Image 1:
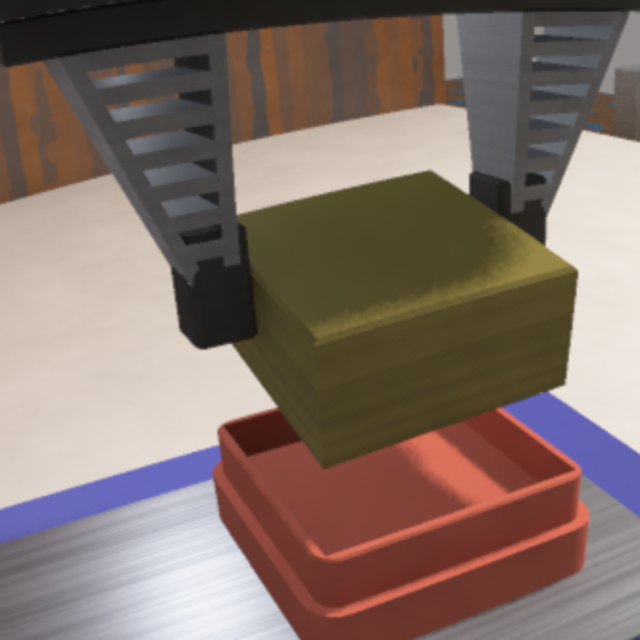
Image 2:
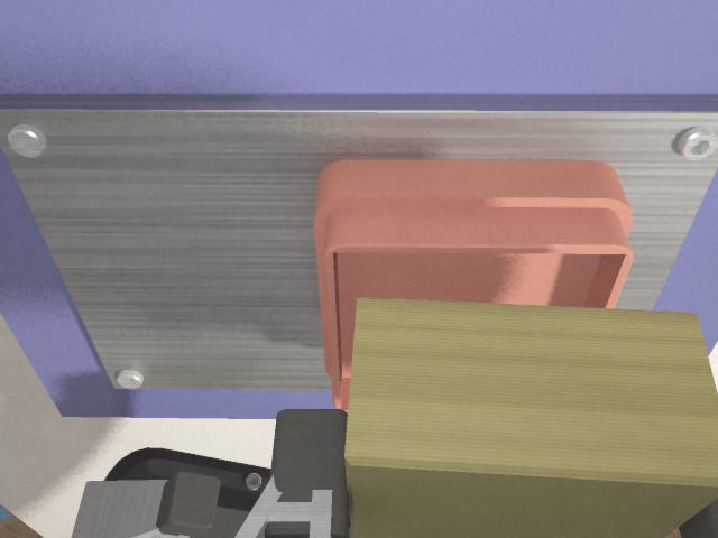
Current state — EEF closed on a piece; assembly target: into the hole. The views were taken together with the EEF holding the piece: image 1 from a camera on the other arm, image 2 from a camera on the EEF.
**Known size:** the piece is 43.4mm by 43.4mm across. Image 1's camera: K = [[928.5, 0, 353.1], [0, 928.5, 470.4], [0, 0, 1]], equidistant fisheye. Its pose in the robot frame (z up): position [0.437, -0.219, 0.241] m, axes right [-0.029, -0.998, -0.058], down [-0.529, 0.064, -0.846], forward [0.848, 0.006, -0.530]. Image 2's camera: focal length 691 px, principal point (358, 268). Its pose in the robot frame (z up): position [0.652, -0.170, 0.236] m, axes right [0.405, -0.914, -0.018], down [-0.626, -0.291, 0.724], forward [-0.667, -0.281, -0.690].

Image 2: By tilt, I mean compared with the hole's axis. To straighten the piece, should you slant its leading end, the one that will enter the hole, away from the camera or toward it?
away
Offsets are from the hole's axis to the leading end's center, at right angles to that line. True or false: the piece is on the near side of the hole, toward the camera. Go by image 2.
True
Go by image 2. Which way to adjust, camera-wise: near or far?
Far.
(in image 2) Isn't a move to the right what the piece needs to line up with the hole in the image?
No
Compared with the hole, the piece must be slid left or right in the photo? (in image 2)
Left
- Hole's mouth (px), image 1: (390, 446)
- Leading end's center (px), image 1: (385, 358)
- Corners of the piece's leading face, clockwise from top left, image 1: (226, 334), (429, 276), (559, 387), (325, 468)
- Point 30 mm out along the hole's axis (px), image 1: (382, 277)
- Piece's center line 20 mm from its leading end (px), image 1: (383, 253)
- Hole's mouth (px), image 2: (464, 342)
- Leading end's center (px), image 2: (499, 376)
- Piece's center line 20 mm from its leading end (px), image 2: (506, 507)
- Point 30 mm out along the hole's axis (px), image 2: (482, 507)
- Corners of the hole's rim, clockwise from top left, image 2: (333, 252), (626, 254), (565, 412), (341, 410)
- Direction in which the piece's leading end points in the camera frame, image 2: [0.07, -0.82, 0.57]
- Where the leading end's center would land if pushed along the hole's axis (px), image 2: (490, 315)
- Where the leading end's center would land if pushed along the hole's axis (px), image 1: (388, 422)
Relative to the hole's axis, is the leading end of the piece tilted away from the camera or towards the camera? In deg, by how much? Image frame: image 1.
Away, 9°
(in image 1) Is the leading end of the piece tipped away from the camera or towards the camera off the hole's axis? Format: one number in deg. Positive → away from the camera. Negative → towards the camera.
9
